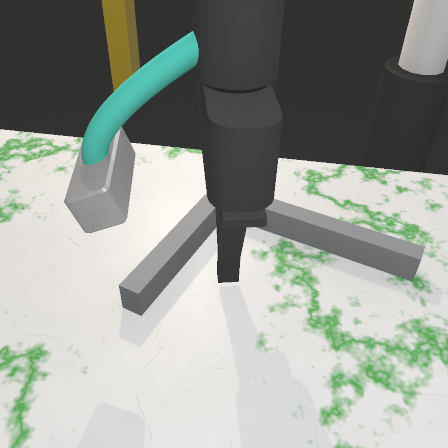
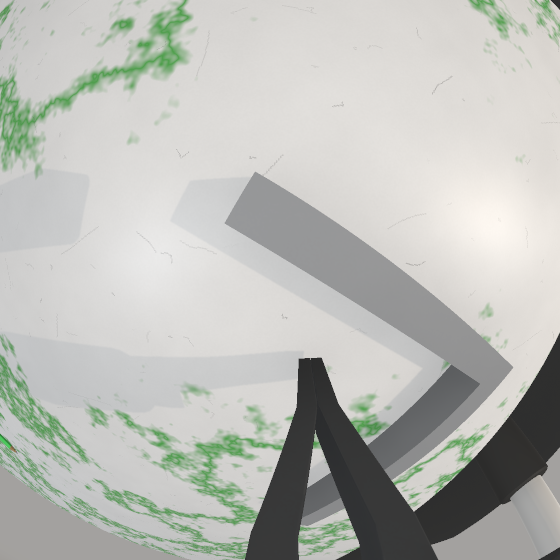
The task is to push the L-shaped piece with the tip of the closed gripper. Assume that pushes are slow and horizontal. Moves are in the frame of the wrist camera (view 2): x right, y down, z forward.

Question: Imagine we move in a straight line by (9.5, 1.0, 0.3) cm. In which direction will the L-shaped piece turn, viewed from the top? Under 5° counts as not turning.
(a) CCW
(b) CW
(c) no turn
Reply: b

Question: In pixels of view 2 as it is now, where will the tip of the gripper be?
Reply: (486, 369)
